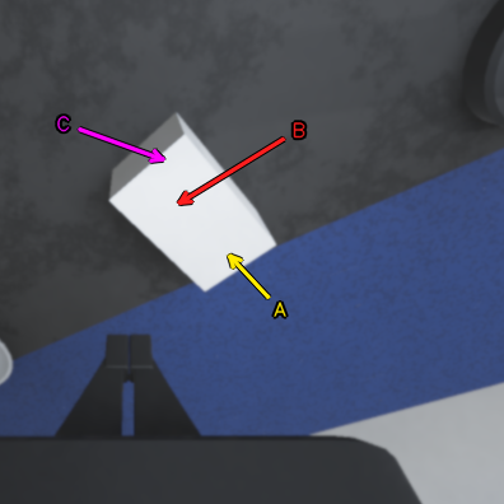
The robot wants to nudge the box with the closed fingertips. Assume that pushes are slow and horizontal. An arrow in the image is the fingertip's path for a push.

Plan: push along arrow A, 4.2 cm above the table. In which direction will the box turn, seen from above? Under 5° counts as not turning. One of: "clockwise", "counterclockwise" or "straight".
straight
